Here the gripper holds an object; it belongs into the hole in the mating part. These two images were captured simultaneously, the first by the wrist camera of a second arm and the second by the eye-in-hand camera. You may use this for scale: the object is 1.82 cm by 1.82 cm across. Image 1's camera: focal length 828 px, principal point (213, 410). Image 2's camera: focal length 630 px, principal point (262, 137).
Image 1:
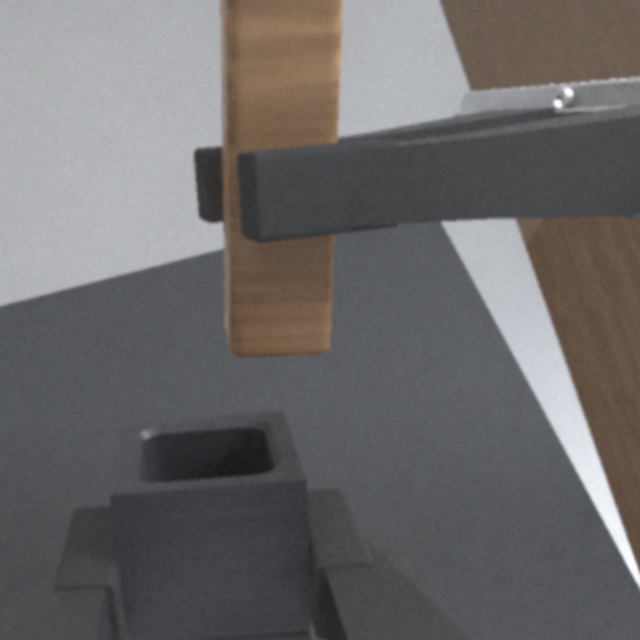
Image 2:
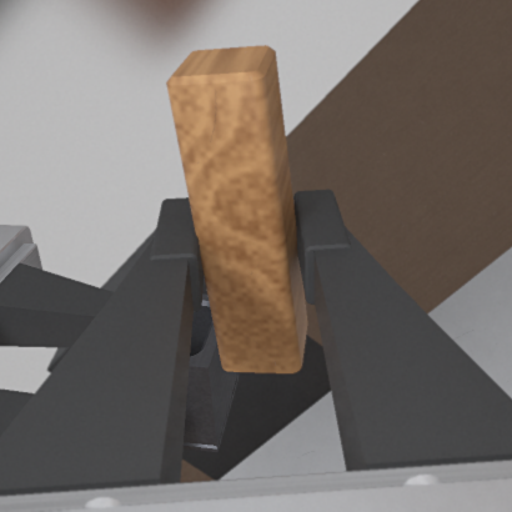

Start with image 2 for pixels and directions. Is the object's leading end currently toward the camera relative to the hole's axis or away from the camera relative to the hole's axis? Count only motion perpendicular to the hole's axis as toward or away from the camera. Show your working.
Image 2: tip at (266, 346), hole at (170, 325)
Image 1: tip at (275, 342), hole at (204, 448)
Let g be the gap along the axis, d the offset away from image 2's camera, and s the offset to the right in image 2
s ≈ 23.1 mm
In image 2 it looks -8.7 mm out along the axis: 0.79 g + 0.61 d - 0.05 s = -8.7
In image 1 it looks 14.8 mm across the axis (right is positive): -0.95 d - 0.3 s = 14.8
Solving: g = 8.1 mm, d = -22.9 mm
Answer: toward
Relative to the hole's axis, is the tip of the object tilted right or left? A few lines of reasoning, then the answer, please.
Tip at (266, 346)
50 mm back along its center line: (236, 154)
If it were straight, that would be at (253, 149)
The difference has a component of 17.7 px left
At about 4.97 px/mm, that's 17.7 / 4.97 = 3.6 mm
Its back end leans asin(3.6 / 50) = 4° that way, so its tip points right
Answer: right
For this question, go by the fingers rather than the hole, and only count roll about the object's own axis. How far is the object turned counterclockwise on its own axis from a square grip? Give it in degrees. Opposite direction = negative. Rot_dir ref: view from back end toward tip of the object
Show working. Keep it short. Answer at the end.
Across its tip, its midline runs from (233, 346) to (300, 347)
Square in the fingers, that would run from (233, 351) to (300, 342)
So it's rolled about 12° clockwise
Answer: -12
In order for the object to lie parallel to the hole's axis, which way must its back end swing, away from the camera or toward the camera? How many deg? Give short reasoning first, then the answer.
If it were straight, the object would be seen about 49° from end-on
It's seen about 48° from end-on
Its back end leans 49 - 48 = 1° toward the camera, so its tip points away from the camera
Answer: away, 1°
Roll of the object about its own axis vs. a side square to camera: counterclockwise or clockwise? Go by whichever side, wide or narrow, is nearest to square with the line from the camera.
clockwise
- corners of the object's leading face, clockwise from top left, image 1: (230, 330), (310, 327), (323, 354), (236, 358)
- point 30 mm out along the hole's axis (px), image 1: (190, 261)
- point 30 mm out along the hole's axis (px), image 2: (156, 227)
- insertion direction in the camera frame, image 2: [0.06, 0.92, 0.38]
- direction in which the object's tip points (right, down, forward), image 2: [0.12, 0.90, 0.41]
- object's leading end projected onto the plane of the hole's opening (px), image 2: (268, 374)
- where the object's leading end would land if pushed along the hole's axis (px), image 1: (277, 383)
